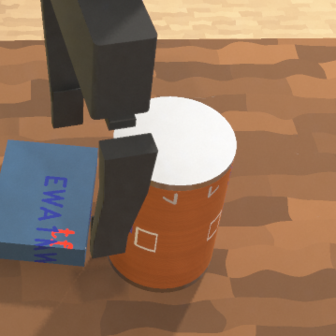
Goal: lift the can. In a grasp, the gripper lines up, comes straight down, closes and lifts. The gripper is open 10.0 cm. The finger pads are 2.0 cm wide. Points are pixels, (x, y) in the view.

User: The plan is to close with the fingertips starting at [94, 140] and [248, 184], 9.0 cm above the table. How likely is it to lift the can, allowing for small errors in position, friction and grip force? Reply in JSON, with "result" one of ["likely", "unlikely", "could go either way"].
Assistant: {"result": "likely"}
